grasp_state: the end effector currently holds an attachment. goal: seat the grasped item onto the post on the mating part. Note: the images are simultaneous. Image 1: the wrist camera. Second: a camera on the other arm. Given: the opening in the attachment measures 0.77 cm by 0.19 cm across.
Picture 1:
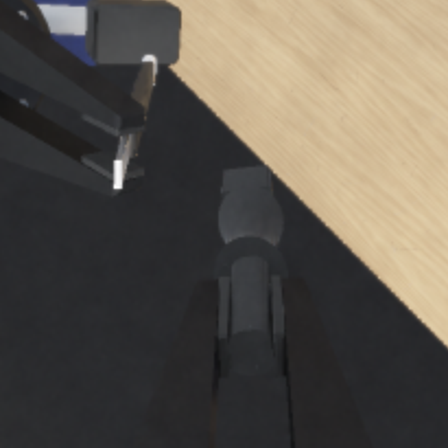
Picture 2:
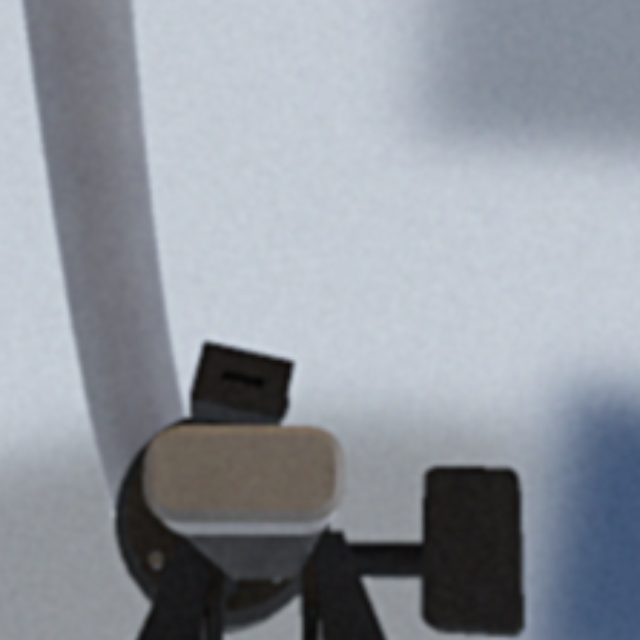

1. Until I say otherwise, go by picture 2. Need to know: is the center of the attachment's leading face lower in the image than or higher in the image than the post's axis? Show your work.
Leading end at [242, 378], post at [264, 569]
Gap along the axis ≈ 1.0 mm
Pushed straight on, it lands at [242, 377]
Its miss has a component of 191.8 px toward the top of the picture
Scale that way ≈ 5.85 px/mm
Offset = 191.8 / 5.85 = 32.8 mm
Answer: Higher
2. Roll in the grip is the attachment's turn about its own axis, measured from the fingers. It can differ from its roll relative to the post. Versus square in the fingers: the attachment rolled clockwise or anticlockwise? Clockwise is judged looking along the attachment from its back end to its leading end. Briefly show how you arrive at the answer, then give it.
Across its leading end, its midline runs from [195, 368] to [289, 389]
Square in the fingers, that would run from [194, 372] to [290, 384]
So it's rolled about 6° anticlockwise
Answer: Anticlockwise
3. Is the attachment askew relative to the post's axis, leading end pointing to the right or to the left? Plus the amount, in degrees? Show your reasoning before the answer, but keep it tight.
Leading end at [242, 378]
30 mm back along its center line: [236, 422]
If it were straight, that would be at [247, 414]
The difference has a component of 10.5 px to the left
At about 4.8 px/mm, that's 10.5 / 4.8 = 2.2 mm
Its back end leans asin(2.2 / 30) = 4° that way, so its leading end points to the right
Answer: 4° right
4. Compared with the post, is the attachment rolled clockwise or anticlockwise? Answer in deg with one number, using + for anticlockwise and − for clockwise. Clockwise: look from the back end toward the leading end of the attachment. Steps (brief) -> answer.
Across its leading end, its midline runs from [195, 368] to [289, 389]
Matched to the post, that would run from [194, 377] to [290, 379]
So it's rolled about 12° anticlockwise
Answer: +12
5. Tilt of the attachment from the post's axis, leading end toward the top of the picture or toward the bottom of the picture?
Up
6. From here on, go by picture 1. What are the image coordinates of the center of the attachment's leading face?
[250, 198]
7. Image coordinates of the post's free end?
[117, 175]
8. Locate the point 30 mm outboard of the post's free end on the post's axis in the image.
[100, 232]
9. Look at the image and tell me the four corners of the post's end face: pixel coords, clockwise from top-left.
[114, 160], [121, 160], [120, 189], [114, 189]
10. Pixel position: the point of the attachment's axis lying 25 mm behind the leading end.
[251, 254]
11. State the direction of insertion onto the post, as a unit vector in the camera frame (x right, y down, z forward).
[-0.07, -0.28, 0.96]
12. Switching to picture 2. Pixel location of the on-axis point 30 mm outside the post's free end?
[266, 577]
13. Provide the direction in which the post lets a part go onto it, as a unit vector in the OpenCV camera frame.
[0.00, -0.32, -0.95]
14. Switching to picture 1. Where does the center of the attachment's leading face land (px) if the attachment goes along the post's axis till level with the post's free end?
[250, 196]
